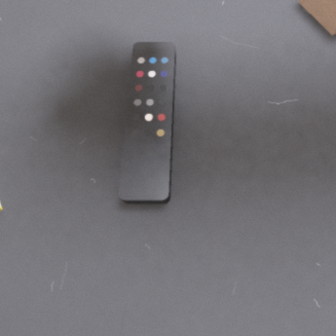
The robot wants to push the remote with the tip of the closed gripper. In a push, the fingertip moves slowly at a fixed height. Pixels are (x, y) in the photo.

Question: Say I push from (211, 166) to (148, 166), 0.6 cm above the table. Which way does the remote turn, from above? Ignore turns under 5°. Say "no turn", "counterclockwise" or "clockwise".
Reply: clockwise
